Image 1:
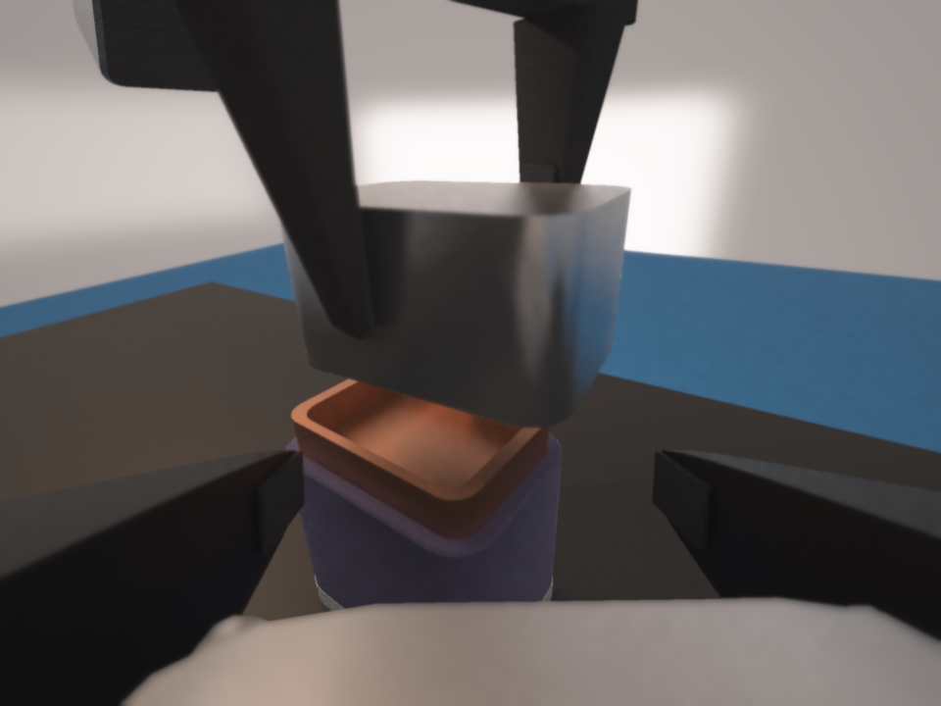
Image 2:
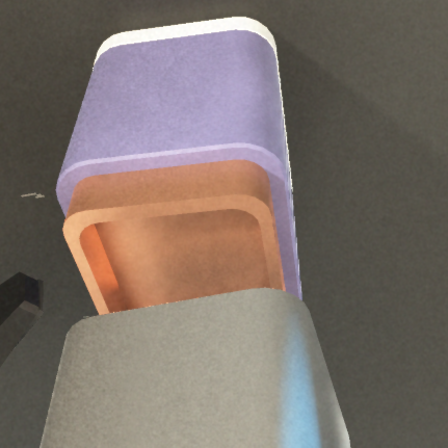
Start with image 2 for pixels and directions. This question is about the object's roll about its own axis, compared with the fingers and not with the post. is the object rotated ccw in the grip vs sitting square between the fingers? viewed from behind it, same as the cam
yes

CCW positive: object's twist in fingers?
+17°

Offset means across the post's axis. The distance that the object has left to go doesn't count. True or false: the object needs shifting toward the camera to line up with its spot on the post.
True

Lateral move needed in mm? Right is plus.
-7.3 mm

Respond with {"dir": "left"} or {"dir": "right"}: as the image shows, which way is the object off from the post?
{"dir": "right"}

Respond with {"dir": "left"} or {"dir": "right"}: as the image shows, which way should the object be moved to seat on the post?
{"dir": "left"}

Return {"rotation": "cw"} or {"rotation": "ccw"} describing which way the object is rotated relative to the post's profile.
{"rotation": "ccw"}
